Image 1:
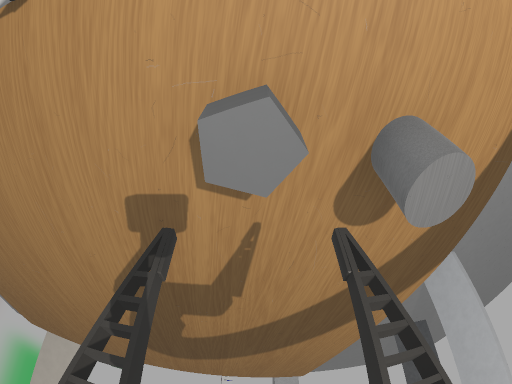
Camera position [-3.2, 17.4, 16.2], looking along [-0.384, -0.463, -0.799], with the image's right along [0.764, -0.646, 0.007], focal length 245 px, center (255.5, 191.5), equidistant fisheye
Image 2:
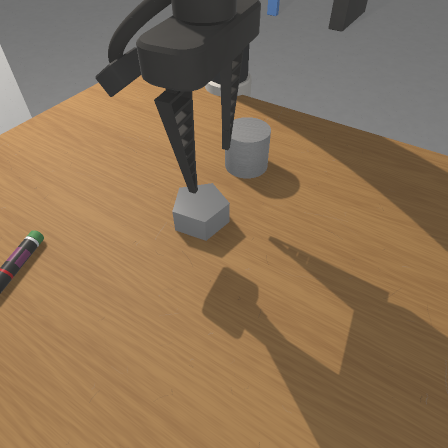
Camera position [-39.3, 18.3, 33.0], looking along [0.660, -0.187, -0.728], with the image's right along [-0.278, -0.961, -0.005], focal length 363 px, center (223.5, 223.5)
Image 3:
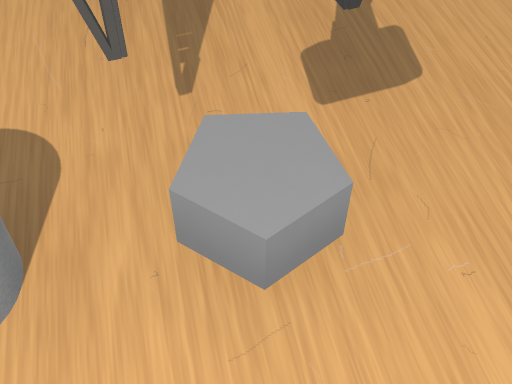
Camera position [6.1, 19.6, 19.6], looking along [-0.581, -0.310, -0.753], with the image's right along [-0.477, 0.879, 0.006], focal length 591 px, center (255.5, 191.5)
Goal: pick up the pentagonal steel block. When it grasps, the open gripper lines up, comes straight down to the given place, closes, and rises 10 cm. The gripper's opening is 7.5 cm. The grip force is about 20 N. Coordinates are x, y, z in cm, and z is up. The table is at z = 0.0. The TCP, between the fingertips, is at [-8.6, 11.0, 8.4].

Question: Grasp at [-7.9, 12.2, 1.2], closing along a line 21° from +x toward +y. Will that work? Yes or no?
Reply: Yes
